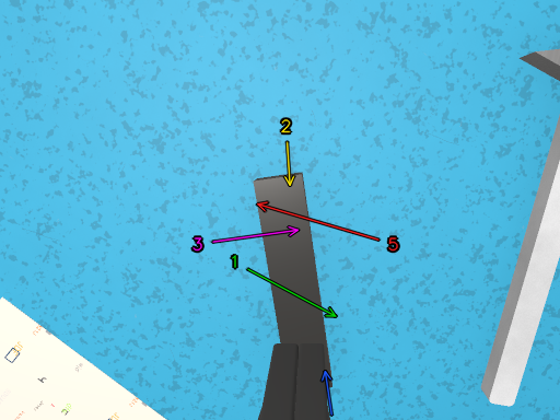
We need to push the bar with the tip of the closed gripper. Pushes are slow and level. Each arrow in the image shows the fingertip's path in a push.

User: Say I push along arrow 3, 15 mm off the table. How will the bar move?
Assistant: It slides, and turns clockwise by about 20° (seen from above).
